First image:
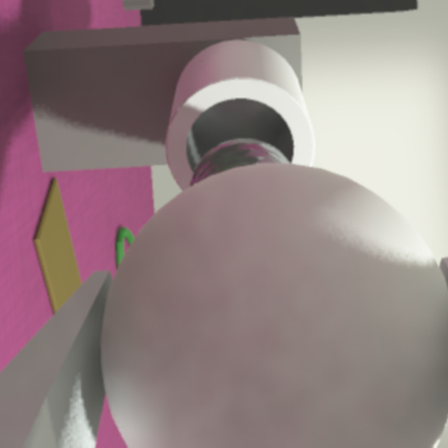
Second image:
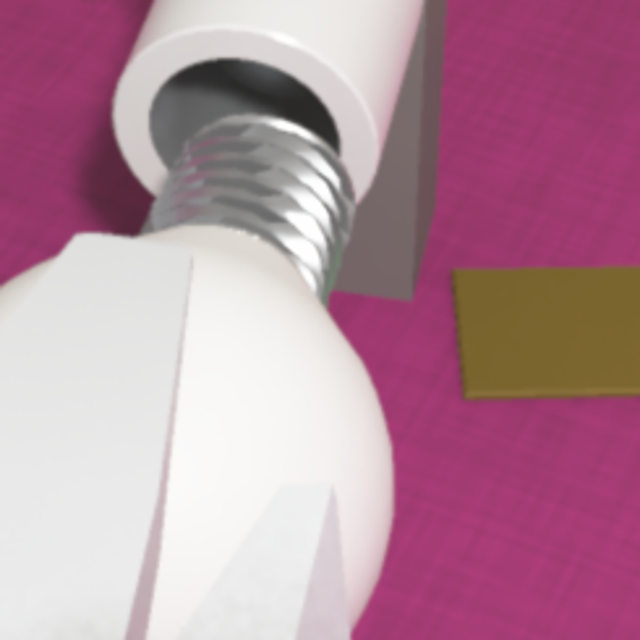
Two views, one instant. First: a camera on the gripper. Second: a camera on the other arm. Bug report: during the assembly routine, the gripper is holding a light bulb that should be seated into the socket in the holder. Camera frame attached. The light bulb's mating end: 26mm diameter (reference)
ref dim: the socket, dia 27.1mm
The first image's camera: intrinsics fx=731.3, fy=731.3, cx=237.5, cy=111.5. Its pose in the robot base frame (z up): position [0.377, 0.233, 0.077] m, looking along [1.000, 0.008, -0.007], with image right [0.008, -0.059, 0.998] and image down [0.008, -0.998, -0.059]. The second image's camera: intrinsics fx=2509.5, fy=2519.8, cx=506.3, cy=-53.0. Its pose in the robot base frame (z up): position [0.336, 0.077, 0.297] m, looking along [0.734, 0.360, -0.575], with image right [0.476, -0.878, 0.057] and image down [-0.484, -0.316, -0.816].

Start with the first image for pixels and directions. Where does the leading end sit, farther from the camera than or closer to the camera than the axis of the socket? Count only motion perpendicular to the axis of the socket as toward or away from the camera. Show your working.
The first image: leading end at (242, 186), socket at (240, 149)
The second image: leading end at (265, 189), socket at (244, 136)
Let g be the gap along the axis, d the offset away from the first image's camera, and s the offset to the right in the first image
s ≈ 0.2 mm
In the first image it looks 8.8 mm out along the axis: 0.39 g + 0.92 d = 8.8
In the second image it looks 5.7 mm out along the axis: 0.66 g - 0.19 d - 0.73 s = 5.7
Solving: g = 10.3 mm, d = 5.2 mm
So: farther
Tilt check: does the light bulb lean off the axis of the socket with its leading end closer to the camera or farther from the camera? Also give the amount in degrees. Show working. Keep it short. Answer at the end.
If it were straight, the light bulb would be seen about 26° from end-on
It's seen about 25° from end-on
Its rear end leans 26 - 25 = 1° closer to the camera, so its leading end points farther from the camera
So: farther, 1 degree
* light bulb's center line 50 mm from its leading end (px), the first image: (270, 305)
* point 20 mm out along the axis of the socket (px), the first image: (241, 183)
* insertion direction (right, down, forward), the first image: [-0.01, -0.34, 0.94]
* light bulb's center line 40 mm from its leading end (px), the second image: (188, 381)
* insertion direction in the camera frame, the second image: [0.14, -0.56, 0.81]
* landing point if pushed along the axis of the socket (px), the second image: (281, 141)
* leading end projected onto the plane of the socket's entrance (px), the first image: (241, 168)
